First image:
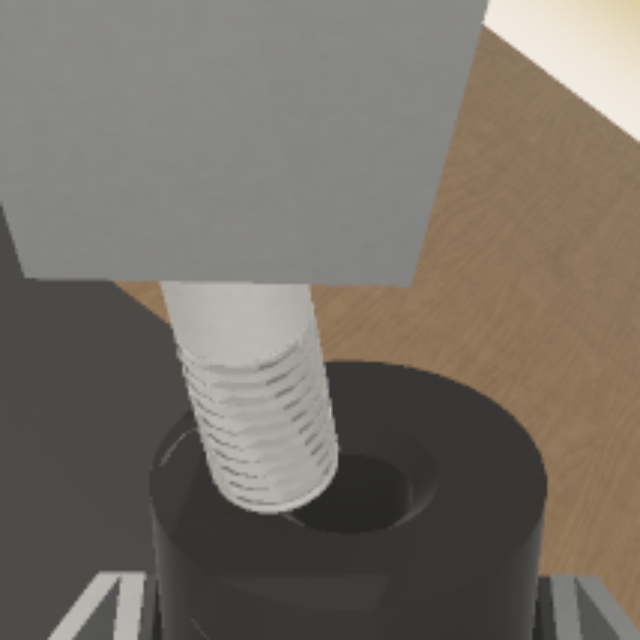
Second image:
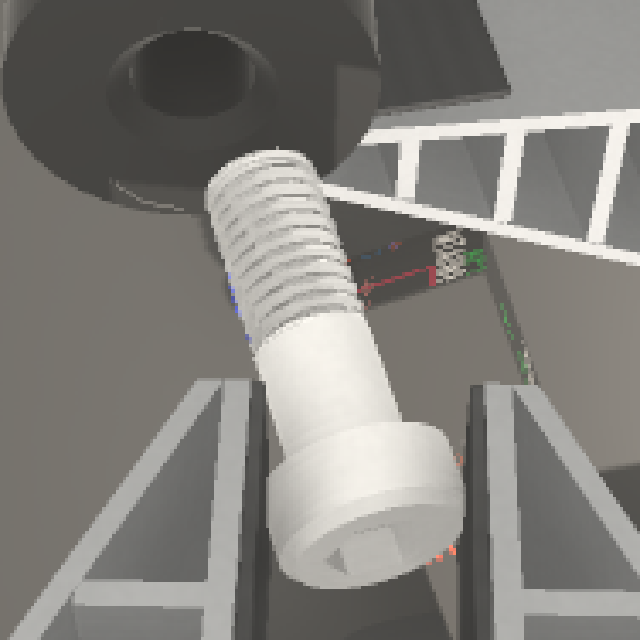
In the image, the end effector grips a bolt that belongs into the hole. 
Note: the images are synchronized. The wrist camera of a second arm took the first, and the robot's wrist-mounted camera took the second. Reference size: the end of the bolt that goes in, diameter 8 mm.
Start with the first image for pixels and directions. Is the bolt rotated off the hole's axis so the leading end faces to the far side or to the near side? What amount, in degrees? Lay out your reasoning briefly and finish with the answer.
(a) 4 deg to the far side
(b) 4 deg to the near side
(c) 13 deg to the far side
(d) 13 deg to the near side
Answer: If it were straight, the bolt would be seen about 52° from end-on
It's seen about 39° from end-on
Its back end leans 52 - 39 = 13° to the near side, so its leading end points to the far side
So: c

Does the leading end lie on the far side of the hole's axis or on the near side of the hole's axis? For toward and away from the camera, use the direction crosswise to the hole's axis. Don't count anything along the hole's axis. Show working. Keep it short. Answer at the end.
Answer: The first image: leading end at x=275, y=464, hole at x=348, y=474
The second image: leading end at x=259, y=182, hole at x=192, y=92
Let g be the gap along the axis, d the offset away from the first image's camera, and s the offset to the right in the first image
s ≈ -4.5 mm
In the first image it looks 0.6 mm out along the axis: 0.78 g + 0.62 d + 0.02 s = 0.6
In the second image it looks 4.5 mm across the axis (right is positive): -1.0 d - 0.04 s = 4.5
Solving: g = 4.3 mm, d = -4.3 mm
So: Near side

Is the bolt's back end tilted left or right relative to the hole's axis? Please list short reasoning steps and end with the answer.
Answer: Leading end at x=275, y=464
10 mm back along its center line: x=251, y=354
If it were straight, that would be at x=271, y=326
The difference has a component of 19.8 px left
At about 17.68 px/mm, that's 19.8 / 17.68 = 1.1 mm
Its back end leans asin(1.1 / 10) = 6° that way, so its leading end points right
So: Left

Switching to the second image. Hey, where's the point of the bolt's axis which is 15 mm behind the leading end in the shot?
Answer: x=319, y=366

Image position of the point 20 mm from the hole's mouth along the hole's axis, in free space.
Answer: x=195, y=327

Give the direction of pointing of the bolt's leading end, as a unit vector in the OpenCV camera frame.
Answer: [-0.27, -0.84, 0.48]

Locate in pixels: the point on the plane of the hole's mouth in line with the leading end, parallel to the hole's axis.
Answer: x=257, y=136

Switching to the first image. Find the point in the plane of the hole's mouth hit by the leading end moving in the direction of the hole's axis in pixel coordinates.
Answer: x=277, y=518
